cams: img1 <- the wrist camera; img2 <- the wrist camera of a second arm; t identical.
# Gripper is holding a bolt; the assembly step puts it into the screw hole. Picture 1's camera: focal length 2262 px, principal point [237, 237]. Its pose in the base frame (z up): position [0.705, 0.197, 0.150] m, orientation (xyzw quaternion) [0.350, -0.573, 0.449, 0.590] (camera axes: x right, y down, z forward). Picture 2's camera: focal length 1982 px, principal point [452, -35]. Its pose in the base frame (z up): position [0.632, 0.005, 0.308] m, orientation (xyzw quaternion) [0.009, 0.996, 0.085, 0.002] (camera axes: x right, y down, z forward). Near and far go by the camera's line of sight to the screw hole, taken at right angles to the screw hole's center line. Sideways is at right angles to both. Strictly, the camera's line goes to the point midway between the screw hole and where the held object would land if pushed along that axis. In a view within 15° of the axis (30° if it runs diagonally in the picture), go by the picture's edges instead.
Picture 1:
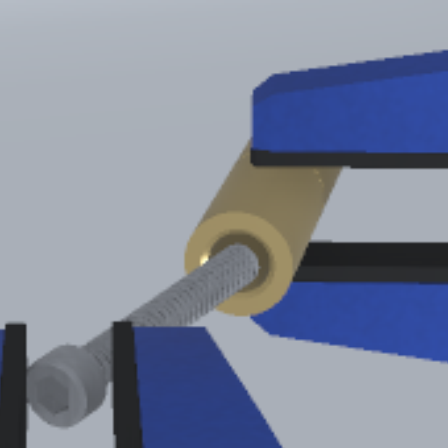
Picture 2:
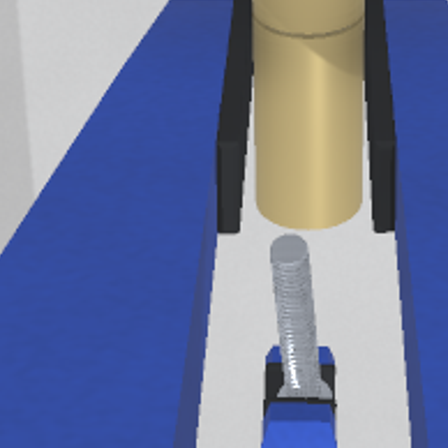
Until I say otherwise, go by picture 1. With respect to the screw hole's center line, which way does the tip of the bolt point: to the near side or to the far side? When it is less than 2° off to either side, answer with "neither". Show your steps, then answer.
Tip at [241, 262]
20 mm back along its center line: [87, 370]
If it were straight, that would be at [185, 369]
The difference has a component of 54.3 px to the far side
At about 14.5 px/mm, that's 54.3 / 14.5 = 3.7 mm
Its tail end leans asin(3.7 / 20) = 11° that way, so its tip points to the near side
So: near side

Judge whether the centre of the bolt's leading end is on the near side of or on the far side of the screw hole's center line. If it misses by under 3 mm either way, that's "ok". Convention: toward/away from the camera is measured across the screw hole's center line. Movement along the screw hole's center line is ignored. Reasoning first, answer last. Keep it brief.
Picture 1: tip at [241, 262], screw hole at [238, 264]
Picture 2: tip at [288, 248], screw hole at [309, 199]
Let g be the gap along the axis, d the offset away from picture 1's camera, and s the offset to the right in picture 1
s ≈ 0.2 mm
In picture 1 it looks -0.2 mm out along the axis: 0.37 g + 0.93 d = -0.2
In picture 2 it looks 3.6 mm out along the axis: 0.83 g - 0.24 d + 0.5 s = 3.6
Solving: g = 3.7 mm, d = -1.7 mm
So: ok

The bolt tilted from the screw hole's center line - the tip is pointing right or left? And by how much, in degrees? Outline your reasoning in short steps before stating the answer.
Tip at [241, 262]
20 mm back along its center line: [87, 370]
If it were straight, that would be at [185, 369]
The difference has a component of 87.4 px left
At about 16.03 px/mm, that's 87.4 / 16.03 = 5.5 mm
Its tail end leans asin(5.5 / 20) = 16° that way, so its tip points right
So: right, 16°

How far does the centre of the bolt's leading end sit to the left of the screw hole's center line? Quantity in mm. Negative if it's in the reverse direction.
-0.2
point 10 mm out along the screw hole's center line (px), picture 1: [212, 313]
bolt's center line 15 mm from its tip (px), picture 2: [300, 358]
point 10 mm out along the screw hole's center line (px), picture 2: [309, 308]
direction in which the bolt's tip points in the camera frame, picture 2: [0.00, -0.69, -0.72]
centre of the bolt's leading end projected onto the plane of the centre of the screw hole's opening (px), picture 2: [288, 206]
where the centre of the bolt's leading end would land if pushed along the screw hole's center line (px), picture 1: [250, 245]

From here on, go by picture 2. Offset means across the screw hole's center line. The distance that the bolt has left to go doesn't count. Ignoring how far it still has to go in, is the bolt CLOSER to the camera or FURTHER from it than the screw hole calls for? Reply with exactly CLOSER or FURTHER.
CLOSER

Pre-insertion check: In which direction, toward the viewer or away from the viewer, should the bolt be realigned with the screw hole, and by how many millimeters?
Away from the viewer, 0.9 mm

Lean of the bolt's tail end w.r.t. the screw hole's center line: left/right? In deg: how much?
right, 3°
